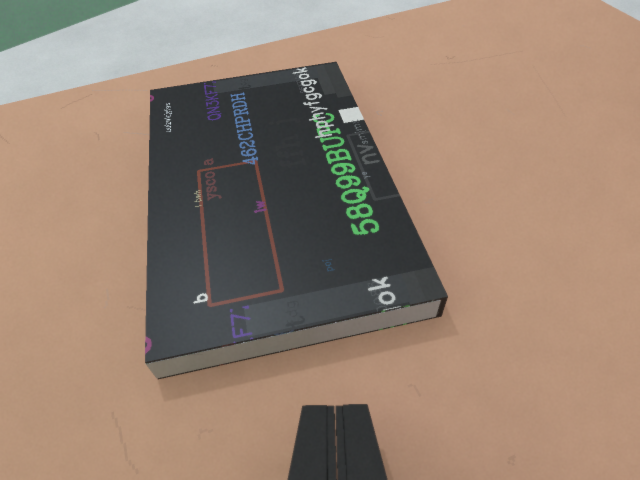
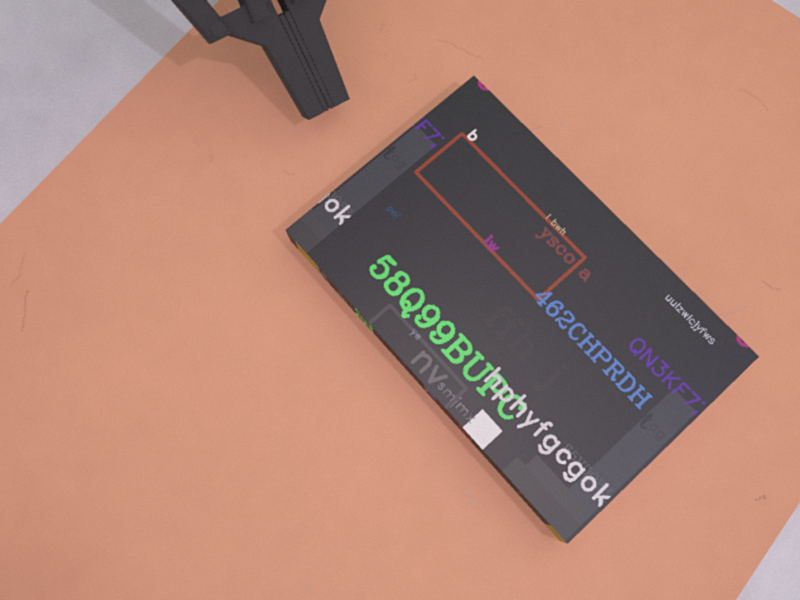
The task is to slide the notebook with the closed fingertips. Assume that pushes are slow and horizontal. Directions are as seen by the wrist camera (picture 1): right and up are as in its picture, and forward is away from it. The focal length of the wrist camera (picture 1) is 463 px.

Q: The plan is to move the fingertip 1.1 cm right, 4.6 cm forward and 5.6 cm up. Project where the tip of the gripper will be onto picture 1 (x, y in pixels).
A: (362, 216)

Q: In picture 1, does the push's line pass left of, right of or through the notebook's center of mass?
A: Right of it

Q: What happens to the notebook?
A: It slides, and turns counterclockwise by about 15° (seen from above).
